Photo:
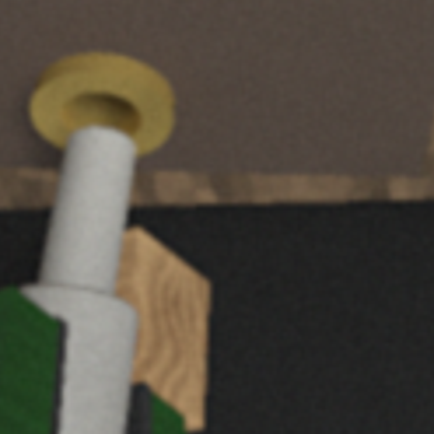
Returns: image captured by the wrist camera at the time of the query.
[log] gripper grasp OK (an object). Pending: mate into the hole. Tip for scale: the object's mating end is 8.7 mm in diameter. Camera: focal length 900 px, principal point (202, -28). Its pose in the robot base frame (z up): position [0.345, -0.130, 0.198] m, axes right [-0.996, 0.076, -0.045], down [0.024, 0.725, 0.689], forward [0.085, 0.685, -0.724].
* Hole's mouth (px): (101, 117)
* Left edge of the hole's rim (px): (61, 112)
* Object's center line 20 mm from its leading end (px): (74, 298)
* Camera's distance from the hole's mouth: 11.7 cm
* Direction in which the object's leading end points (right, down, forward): [0.09, -0.78, 0.61]
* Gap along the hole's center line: 2.2 mm
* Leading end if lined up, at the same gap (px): (99, 132)
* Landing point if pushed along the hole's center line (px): (104, 126)
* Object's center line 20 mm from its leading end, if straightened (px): (79, 288)
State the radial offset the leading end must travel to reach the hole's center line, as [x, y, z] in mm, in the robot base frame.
[0.1, -1.7, 0.0]
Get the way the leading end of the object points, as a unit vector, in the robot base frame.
[-0.05, -0.14, -0.99]
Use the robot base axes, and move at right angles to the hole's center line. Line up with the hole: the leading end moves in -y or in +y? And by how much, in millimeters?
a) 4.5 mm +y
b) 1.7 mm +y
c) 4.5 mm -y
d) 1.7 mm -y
d
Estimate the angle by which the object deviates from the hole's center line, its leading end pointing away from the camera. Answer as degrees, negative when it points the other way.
-9
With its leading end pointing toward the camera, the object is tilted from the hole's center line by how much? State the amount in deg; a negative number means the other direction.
9
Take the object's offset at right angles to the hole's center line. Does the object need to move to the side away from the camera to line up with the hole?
No
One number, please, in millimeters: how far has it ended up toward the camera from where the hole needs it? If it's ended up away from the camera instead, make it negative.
-1.6 mm
